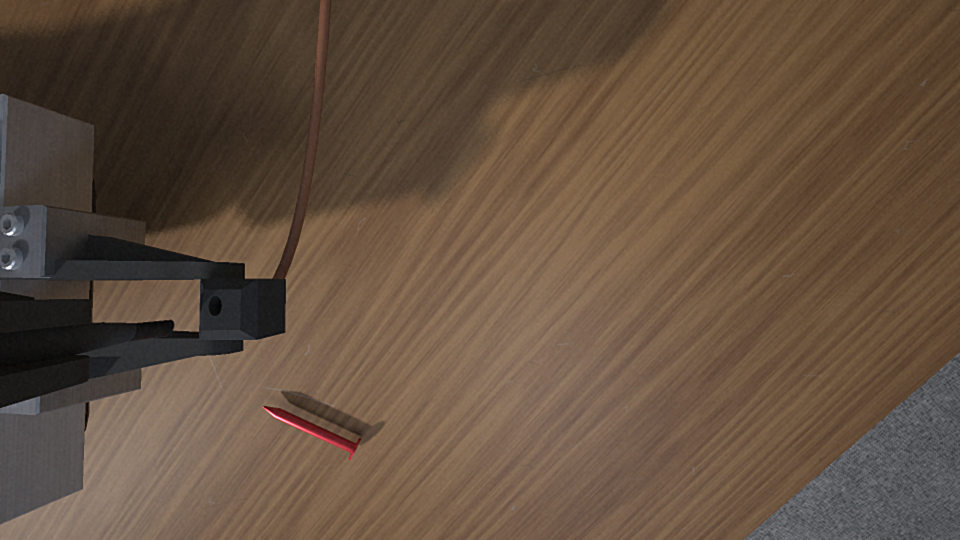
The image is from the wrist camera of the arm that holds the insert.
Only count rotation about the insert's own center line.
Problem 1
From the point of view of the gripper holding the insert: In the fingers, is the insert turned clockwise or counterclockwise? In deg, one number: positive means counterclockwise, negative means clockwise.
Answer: -26
